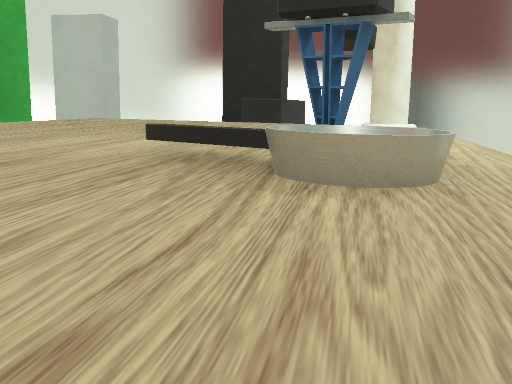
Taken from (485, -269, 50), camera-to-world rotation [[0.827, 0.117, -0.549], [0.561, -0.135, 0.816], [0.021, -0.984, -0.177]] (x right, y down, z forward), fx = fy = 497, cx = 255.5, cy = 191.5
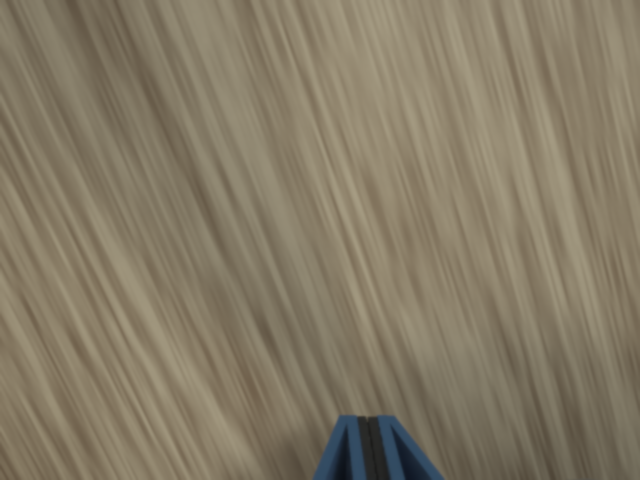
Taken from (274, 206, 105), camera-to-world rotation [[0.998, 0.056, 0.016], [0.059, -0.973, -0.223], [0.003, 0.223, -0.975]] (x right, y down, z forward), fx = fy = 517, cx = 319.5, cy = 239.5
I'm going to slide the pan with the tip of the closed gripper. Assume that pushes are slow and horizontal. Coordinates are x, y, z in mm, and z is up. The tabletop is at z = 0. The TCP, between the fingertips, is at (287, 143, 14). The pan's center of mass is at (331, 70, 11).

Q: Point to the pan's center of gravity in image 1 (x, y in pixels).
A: (338, 157)
